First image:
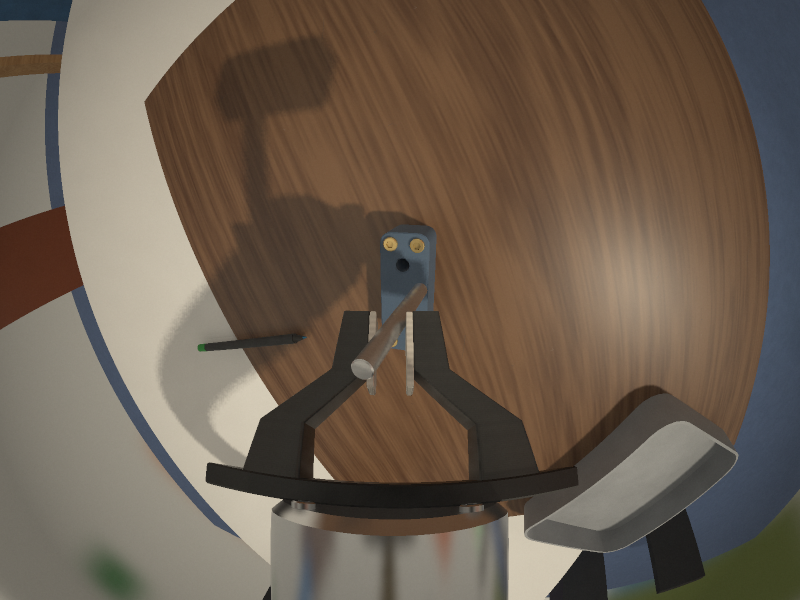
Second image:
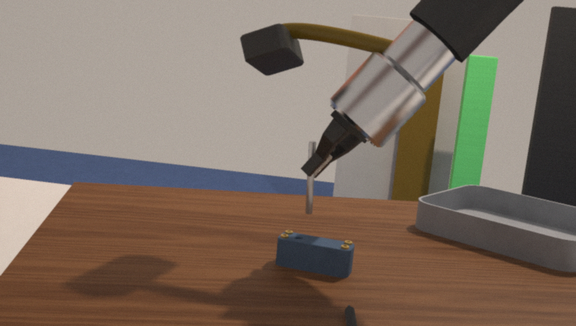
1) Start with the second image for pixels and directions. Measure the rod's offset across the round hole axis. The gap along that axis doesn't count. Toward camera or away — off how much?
11.0 mm away from the camera.
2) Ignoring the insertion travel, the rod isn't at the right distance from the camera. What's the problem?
It's too far from the camera.
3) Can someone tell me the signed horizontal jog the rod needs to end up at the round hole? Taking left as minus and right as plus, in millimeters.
-6.8 mm
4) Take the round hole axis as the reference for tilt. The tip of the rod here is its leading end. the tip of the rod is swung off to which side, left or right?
right
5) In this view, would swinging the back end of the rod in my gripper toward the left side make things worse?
Yes
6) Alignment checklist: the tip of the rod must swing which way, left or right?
left
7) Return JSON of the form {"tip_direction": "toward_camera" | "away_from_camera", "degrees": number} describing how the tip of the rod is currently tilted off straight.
{"tip_direction": "away_from_camera", "degrees": 2}
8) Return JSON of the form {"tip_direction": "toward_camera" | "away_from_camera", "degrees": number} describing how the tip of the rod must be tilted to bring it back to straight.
{"tip_direction": "toward_camera", "degrees": 2}
